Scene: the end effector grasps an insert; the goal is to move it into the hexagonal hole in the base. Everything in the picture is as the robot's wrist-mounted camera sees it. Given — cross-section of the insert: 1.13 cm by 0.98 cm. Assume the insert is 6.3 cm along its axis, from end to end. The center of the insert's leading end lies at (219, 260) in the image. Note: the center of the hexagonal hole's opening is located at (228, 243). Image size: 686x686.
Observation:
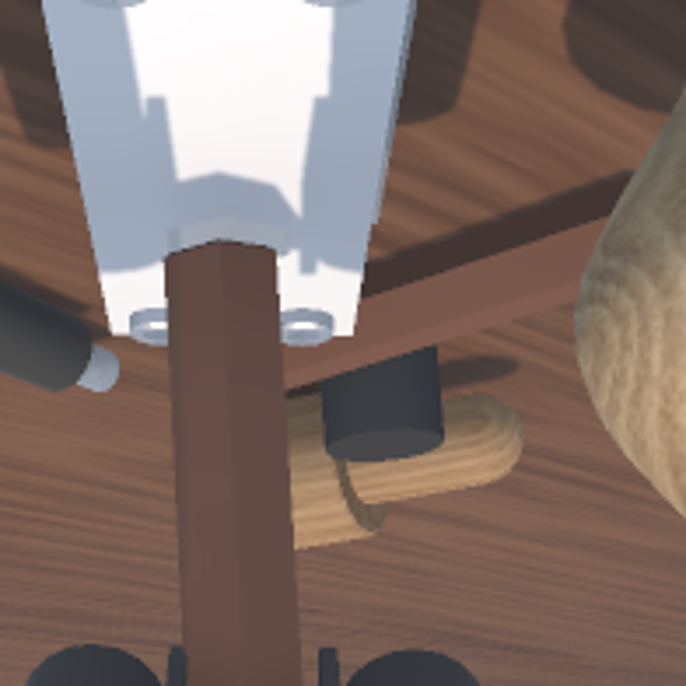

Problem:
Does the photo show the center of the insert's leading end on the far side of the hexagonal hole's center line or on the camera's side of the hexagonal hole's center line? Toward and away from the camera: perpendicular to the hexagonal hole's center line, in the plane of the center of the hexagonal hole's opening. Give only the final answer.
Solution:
camera's side
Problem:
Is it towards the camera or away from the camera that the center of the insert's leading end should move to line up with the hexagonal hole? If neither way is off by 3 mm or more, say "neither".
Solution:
away
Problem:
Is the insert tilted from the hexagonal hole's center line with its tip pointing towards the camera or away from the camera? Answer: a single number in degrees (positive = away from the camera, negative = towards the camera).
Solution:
1
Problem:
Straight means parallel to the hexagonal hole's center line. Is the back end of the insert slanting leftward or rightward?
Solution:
It slants rightward.
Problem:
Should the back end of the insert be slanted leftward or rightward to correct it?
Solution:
It should be slanted leftward.
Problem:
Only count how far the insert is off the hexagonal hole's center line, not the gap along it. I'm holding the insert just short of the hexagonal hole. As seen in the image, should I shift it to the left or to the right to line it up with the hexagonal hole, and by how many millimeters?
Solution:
To the right, 1 mm
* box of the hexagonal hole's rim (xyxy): [167, 218, 289, 266]
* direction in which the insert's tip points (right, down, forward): [-0.04, -0.99, 0.17]
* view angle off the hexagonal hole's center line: 69°
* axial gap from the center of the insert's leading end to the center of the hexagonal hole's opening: 0.6 cm
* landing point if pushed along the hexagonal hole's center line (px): (221, 192)
